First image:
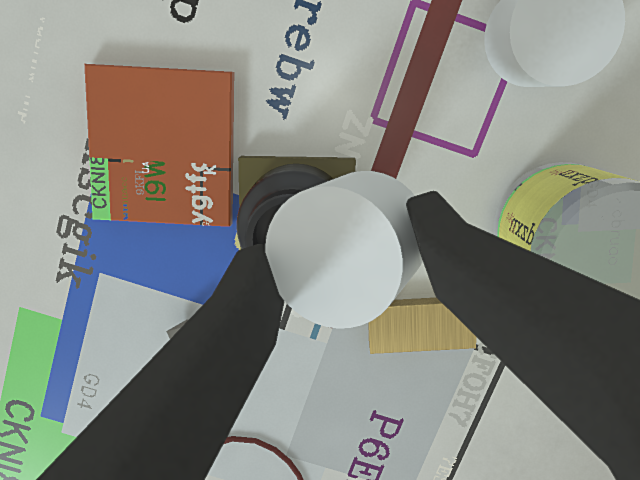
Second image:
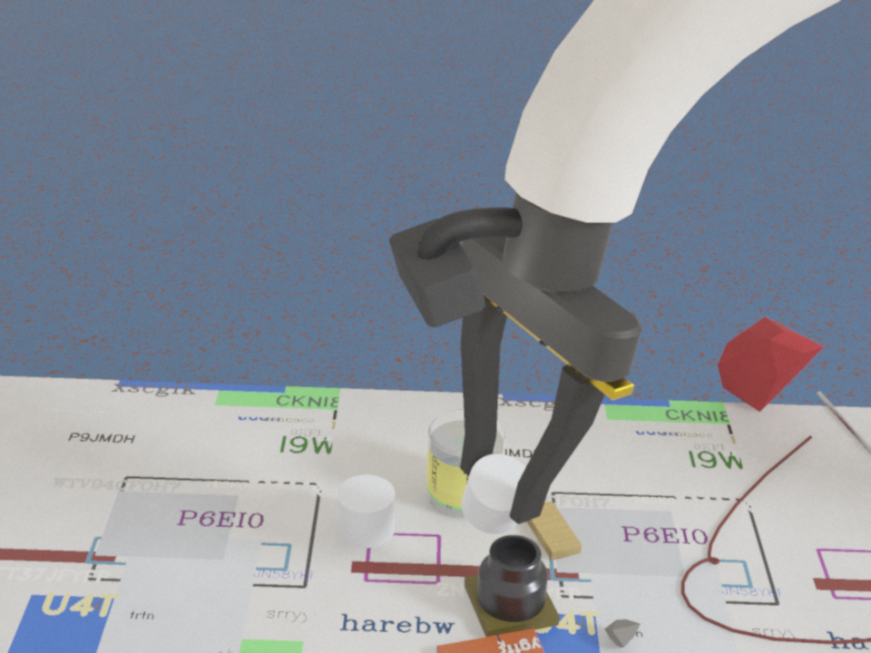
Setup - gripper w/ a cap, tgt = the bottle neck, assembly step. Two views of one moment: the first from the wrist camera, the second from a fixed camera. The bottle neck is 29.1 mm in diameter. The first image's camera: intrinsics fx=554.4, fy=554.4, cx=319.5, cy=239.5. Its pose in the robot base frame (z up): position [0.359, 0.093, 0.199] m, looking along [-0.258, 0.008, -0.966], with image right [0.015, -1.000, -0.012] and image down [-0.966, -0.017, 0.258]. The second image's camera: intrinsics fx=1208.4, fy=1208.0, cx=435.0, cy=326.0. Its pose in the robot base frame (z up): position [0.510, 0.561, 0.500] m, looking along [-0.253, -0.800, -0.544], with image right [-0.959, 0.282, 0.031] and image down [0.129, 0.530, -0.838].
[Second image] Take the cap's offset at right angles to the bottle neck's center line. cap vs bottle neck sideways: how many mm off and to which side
15.0 mm, left
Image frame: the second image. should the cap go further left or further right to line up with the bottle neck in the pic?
further right
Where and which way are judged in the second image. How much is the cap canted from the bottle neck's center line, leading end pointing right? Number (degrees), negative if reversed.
-8
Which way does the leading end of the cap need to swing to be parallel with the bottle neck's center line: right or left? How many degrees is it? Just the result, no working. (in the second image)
right, 8°
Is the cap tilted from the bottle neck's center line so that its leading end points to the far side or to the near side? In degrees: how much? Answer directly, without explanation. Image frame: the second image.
far side, 20°
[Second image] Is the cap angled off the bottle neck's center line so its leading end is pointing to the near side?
no
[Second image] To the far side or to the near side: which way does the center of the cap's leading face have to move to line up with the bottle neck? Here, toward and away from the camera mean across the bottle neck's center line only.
near side
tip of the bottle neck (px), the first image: x=290, y=240
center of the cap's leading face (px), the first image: x=367, y=232
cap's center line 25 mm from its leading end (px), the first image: x=335, y=255
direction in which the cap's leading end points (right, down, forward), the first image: [0.38, -0.24, 0.89]
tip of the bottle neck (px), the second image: x=515, y=551
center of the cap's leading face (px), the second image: x=492, y=506
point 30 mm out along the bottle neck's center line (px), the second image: x=519, y=511
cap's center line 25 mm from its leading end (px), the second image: x=500, y=485
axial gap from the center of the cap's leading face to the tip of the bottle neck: 15.5 mm
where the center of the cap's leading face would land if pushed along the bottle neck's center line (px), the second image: x=490, y=526
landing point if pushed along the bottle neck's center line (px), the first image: x=364, y=220
